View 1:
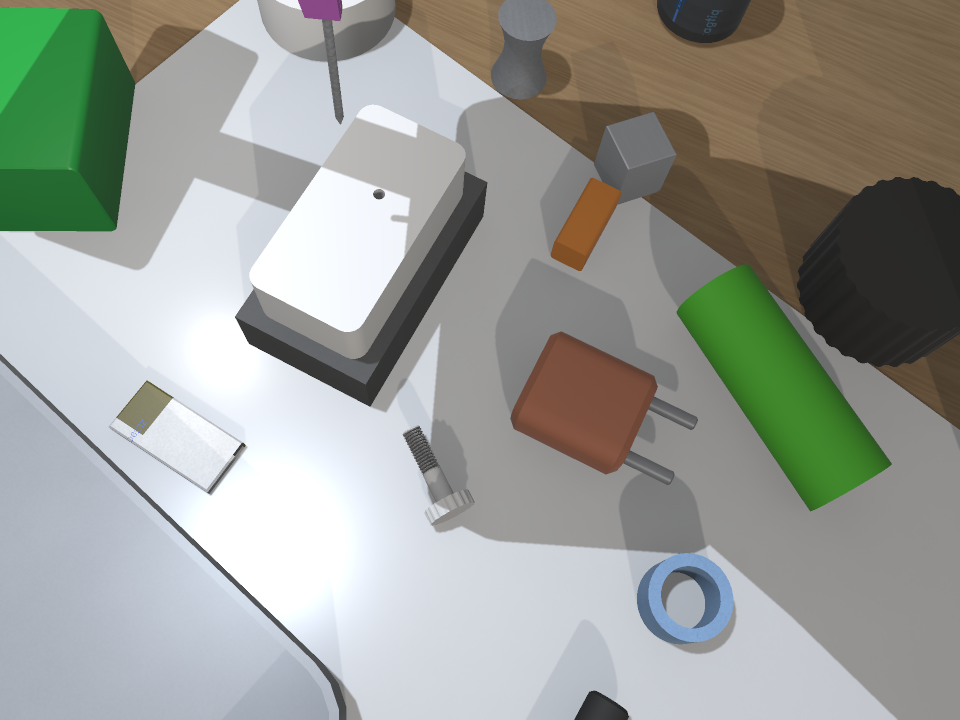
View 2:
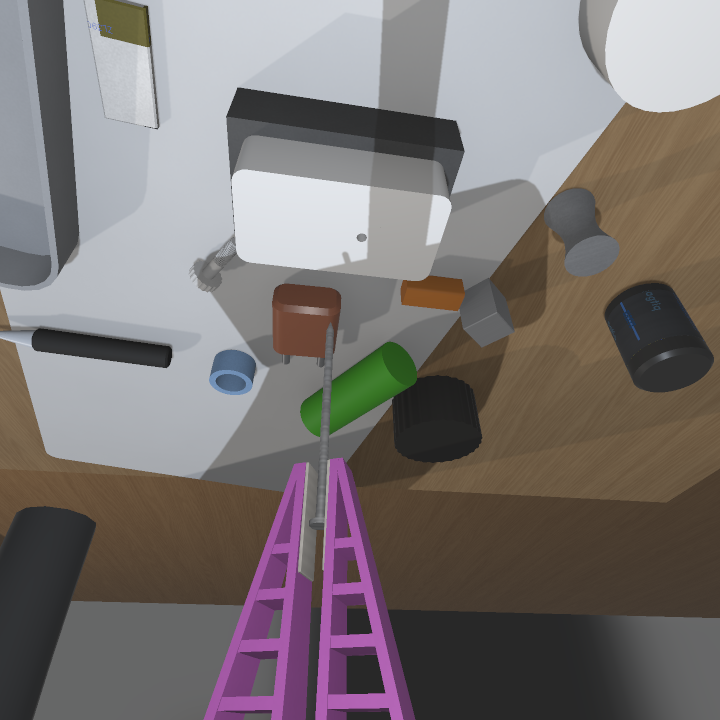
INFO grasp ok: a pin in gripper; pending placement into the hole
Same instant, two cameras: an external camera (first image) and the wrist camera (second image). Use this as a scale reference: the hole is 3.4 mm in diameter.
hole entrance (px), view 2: [361, 237]
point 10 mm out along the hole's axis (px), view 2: [361, 257]
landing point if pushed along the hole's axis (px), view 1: [354, 213]
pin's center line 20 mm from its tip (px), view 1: [333, 69]
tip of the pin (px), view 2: [330, 322]
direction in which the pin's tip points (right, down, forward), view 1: [-0.08, 0.34, 0.94]
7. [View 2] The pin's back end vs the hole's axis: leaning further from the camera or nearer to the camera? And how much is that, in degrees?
1° further
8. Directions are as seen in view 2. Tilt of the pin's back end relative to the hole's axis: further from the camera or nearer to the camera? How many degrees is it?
1° further
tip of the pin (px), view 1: [340, 124]
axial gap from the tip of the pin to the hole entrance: 42.6 mm
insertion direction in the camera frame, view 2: [0.00, -0.78, 0.63]
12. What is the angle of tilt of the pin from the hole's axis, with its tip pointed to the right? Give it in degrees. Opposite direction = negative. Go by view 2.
0
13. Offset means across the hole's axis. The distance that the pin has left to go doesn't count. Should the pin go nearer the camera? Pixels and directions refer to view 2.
No
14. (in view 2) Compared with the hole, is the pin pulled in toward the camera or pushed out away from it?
Pulled in
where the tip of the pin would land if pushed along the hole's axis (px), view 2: [335, 227]
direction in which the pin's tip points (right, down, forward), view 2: [0.00, -0.79, 0.62]
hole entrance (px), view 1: [379, 194]
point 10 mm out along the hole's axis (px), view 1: [377, 175]
